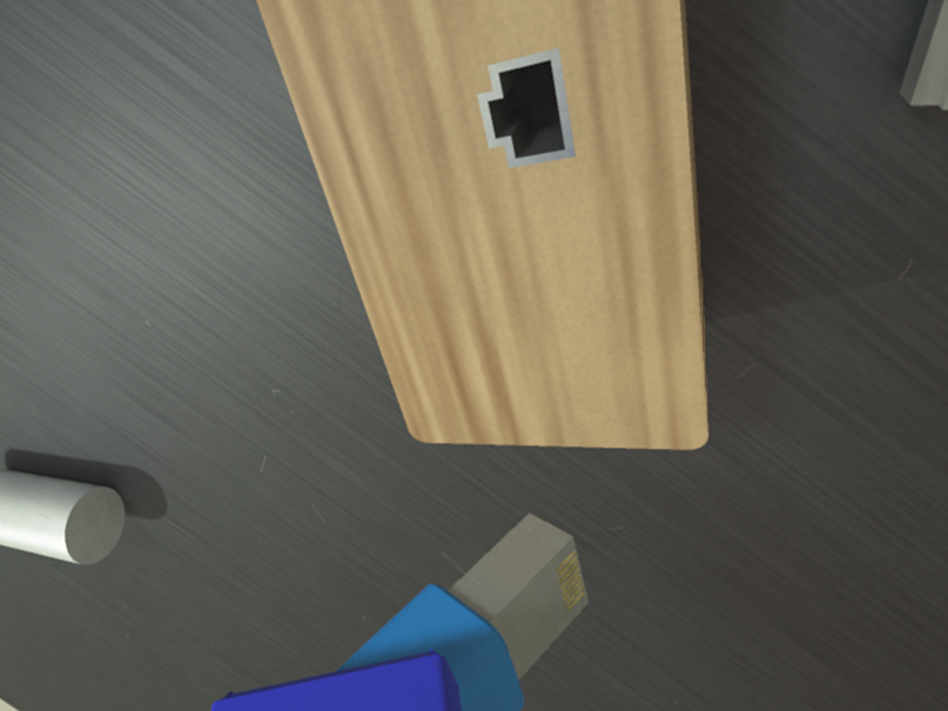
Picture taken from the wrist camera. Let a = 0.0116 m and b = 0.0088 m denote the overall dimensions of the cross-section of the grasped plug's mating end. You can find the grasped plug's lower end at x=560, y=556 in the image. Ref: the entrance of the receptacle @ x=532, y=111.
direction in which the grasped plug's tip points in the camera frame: [0.75, -0.51, 0.43]
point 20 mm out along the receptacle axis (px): x=500, y=165
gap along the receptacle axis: 36.6 mm
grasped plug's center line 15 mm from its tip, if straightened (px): x=539, y=669
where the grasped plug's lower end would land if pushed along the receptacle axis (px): x=592, y=378
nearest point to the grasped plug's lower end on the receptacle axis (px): x=462, y=231

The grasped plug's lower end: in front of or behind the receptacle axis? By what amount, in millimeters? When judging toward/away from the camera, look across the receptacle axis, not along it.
behind, 40.7 mm

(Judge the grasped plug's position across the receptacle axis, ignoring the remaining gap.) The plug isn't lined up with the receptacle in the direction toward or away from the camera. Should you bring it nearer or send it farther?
Nearer

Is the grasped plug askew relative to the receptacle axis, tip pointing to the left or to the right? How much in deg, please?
right, 27 degrees

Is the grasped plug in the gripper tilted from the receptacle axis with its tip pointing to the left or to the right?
right

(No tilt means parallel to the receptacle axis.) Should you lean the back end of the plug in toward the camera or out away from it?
toward

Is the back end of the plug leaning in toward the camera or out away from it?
away

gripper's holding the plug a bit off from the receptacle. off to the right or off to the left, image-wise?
to the right

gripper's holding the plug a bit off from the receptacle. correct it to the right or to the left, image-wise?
to the left
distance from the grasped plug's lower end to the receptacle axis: 45.0 mm
